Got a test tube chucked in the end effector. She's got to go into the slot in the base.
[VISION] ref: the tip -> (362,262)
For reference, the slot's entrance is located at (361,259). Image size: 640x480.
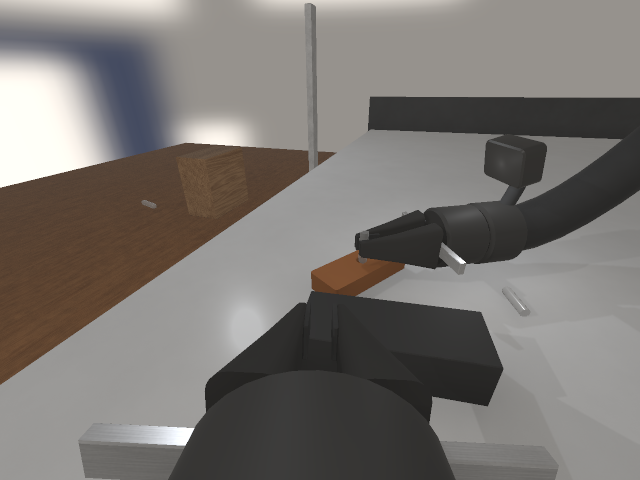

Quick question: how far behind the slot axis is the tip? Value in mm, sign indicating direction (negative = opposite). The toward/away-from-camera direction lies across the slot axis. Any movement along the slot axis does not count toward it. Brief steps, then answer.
Tip at (362,262), slot at (361,259)
Gap along the axis ≈ 2.1 mm
Pushed straight in, it lands at (362,264)
Its miss has a component of 4.6 px toward the viewer
Scale that way ≈ 0.51 px/mm
Offset = 4.6 / 0.51 = 9.0 mm
Answer: -9.0
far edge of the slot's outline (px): (361,256)
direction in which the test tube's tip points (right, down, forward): [0.01, 0.88, 0.47]
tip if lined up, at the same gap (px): (361,258)
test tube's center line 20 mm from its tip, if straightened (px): (363,245)
